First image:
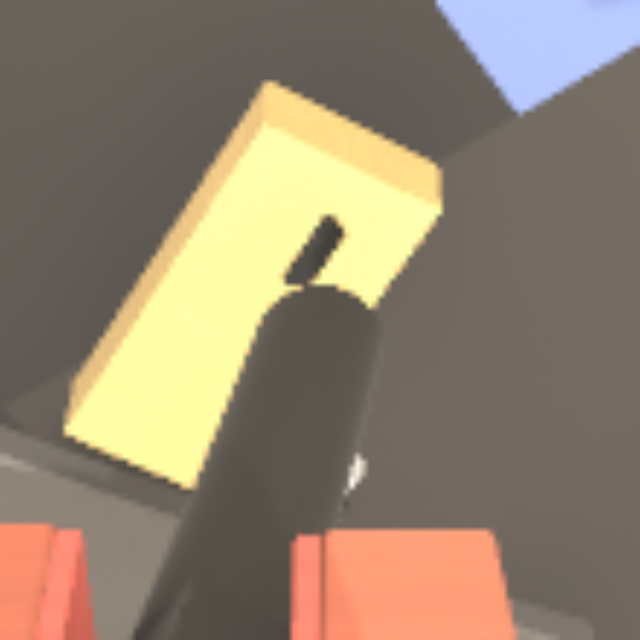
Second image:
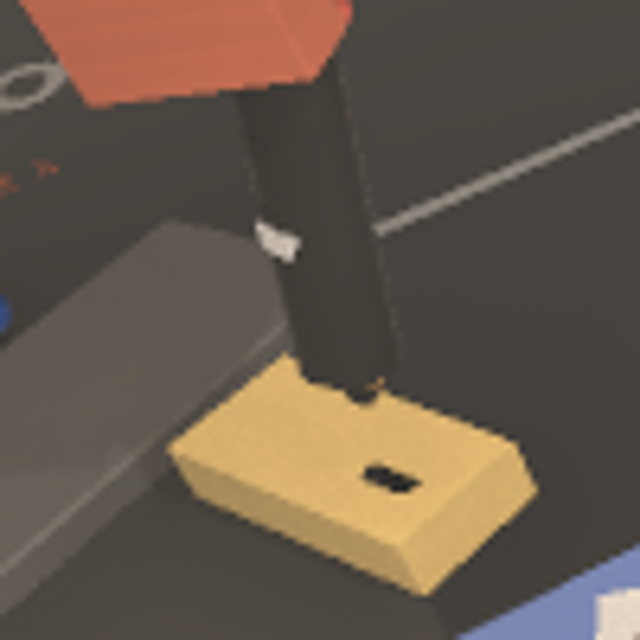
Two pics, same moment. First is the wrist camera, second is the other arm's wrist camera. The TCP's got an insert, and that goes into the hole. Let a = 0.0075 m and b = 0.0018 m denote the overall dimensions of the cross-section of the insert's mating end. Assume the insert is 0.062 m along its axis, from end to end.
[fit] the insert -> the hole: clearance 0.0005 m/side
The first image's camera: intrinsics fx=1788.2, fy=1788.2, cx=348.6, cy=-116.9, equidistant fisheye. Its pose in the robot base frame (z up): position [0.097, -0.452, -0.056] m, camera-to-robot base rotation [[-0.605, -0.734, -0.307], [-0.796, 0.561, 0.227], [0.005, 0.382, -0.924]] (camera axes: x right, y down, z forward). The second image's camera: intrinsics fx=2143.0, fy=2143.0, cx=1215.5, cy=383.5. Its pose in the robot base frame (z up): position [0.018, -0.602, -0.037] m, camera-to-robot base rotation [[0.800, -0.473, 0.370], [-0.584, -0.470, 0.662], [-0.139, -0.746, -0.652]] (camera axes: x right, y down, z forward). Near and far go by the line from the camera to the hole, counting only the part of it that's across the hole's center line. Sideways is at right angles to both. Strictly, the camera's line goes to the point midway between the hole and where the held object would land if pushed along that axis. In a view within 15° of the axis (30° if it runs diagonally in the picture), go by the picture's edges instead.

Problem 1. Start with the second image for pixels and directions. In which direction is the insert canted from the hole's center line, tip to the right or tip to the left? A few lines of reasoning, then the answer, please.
Tip at (359, 402)
30 mm back along its center line: (302, 150)
If it were straight, that would be at (236, 173)
The difference has a component of 69.9 px to the right
At about 10.82 px/mm, that's 69.9 / 10.82 = 6.5 mm
Its back end leans asin(6.5 / 30) = 13° that way, so its tip points to the left
Answer: Left
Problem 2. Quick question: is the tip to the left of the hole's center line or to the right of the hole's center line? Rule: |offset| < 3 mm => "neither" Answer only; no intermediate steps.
neither
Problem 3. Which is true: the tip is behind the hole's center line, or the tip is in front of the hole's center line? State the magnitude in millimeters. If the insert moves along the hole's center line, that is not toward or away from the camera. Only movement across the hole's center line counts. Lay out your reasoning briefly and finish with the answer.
The second image: tip at (359, 402), hole at (389, 479)
The first image: tip at (327, 316), hole at (315, 253)
Let g be the gap along the axis, d the offset away from the second image's camera, and s the offset to the right in the second image
s ≈ 1.1 mm
In the second image it looks 8.7 mm out along the axis: 0.81 g + 0.59 d = 8.7
In the first image it looks 1.1 mm across the axis (right is positive): -0.81 d - 0.59 s = 1.1
Solving: g = 12.3 mm, d = -2.2 mm
Answer: In front, 2.2 mm
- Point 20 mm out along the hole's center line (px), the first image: (313, 395)
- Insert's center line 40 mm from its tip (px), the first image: (235, 597)
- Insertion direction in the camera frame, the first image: [-0.01, -0.38, 0.92]
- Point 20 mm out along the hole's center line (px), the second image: (314, 342)
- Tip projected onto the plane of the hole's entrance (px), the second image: (404, 484)
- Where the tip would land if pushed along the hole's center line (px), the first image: (328, 233)
